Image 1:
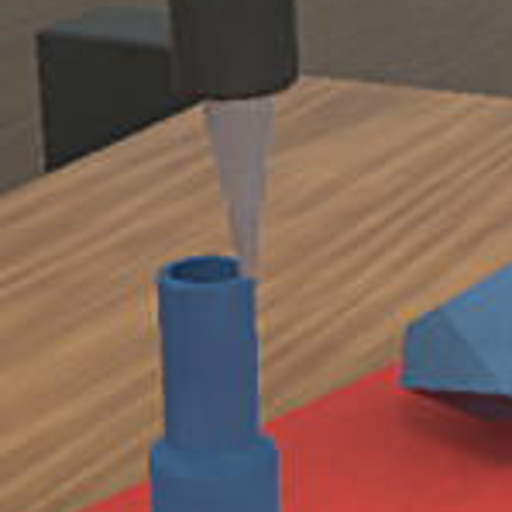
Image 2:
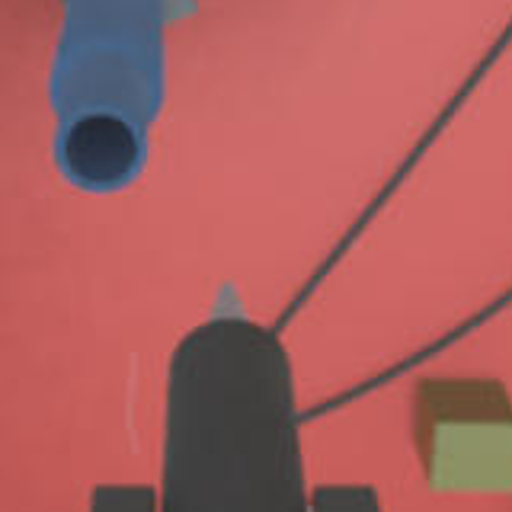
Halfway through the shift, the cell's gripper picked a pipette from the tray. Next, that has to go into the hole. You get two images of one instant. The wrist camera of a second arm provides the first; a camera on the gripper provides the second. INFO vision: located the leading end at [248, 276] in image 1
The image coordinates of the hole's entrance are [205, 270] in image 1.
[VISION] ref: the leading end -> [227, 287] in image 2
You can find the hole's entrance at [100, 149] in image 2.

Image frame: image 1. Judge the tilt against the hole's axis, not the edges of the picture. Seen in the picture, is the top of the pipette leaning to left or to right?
left
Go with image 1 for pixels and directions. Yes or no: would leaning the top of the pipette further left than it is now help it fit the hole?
no
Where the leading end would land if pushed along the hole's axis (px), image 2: [224, 263]
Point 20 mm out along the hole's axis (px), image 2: [95, 197]
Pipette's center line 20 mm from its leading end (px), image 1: [239, 134]
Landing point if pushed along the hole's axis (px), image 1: [250, 334]
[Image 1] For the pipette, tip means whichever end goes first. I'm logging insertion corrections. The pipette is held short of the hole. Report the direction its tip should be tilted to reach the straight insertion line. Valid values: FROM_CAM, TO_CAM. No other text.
FROM_CAM
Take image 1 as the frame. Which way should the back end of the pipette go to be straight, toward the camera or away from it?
Toward the camera, by 2°.
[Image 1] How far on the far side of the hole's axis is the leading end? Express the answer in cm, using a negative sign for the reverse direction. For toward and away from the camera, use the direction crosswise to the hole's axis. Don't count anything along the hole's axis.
-2.73
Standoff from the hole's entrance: 0.87 cm
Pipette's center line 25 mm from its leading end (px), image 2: [229, 366]
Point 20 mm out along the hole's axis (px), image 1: [200, 143]
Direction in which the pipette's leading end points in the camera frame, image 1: [0.08, 0.91, 0.40]
